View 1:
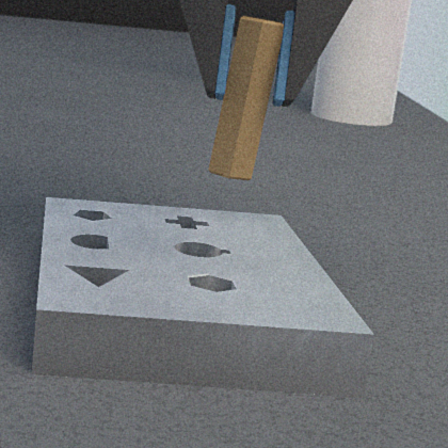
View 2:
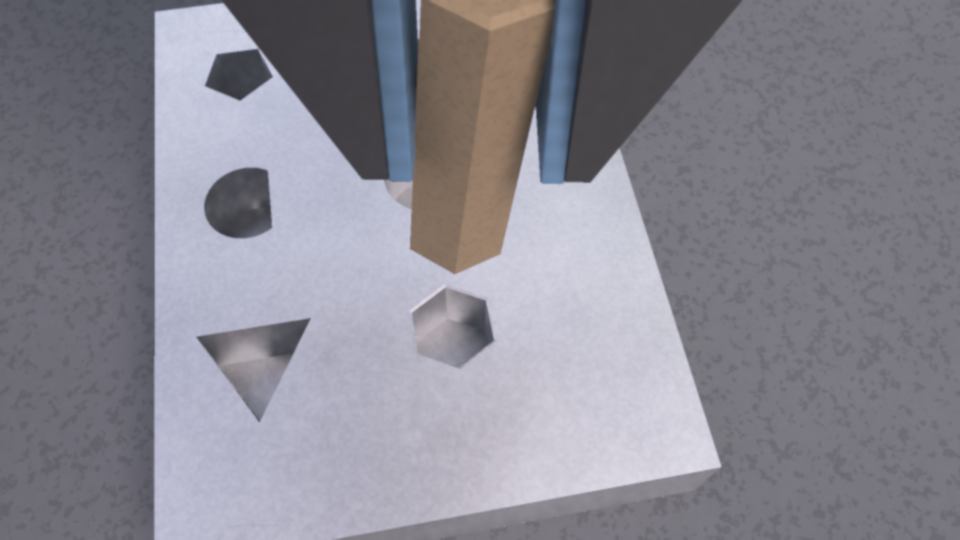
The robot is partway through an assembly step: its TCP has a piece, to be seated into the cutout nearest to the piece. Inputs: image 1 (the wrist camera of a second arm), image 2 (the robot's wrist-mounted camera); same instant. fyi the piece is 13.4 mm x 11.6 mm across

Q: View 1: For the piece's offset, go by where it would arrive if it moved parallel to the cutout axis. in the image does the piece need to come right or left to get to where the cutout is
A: left
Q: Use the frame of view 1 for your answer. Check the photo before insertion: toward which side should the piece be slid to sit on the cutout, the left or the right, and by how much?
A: The left, 1 mm
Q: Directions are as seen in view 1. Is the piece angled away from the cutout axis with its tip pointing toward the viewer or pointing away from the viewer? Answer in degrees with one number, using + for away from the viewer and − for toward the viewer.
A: -3
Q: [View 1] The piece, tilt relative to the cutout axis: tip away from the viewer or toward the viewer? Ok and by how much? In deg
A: Toward, 3 degrees
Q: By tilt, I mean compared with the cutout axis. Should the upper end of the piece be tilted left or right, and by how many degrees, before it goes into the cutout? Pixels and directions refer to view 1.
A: Left, 5 degrees
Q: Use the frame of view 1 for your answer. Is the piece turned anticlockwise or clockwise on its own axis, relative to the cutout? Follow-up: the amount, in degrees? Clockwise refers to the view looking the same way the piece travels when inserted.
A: Clockwise, 11 degrees
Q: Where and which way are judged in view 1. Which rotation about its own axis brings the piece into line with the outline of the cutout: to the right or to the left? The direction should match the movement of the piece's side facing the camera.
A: Right
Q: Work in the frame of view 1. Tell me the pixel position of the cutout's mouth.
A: (212, 282)
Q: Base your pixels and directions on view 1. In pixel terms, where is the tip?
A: (229, 174)
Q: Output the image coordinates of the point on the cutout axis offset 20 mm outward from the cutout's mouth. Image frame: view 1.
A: (221, 213)
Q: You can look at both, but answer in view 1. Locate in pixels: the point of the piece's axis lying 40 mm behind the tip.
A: (261, 27)
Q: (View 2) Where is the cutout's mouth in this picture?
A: (452, 325)
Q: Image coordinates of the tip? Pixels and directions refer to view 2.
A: (455, 232)
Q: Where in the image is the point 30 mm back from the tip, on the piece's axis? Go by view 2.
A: (477, 68)
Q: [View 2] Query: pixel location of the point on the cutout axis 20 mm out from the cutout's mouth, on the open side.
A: (449, 270)
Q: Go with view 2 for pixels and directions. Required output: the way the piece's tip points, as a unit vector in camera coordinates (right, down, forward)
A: [-0.09, 0.50, 0.86]
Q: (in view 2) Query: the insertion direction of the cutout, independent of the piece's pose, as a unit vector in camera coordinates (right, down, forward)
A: [-0.01, 0.46, 0.89]
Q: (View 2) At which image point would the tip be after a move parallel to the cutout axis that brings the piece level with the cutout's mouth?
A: (458, 325)
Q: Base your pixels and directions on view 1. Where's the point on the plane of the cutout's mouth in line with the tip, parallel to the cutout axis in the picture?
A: (216, 282)
